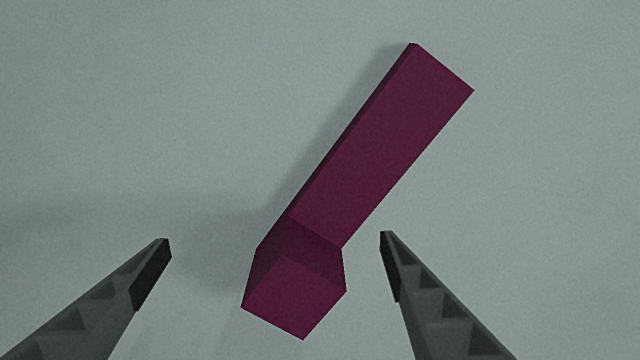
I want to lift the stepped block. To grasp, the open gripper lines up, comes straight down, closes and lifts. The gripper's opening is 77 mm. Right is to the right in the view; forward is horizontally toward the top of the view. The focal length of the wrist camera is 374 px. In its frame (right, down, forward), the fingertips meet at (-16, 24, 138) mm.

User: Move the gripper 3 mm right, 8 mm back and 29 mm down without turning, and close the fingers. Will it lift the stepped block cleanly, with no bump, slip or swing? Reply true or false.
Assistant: false
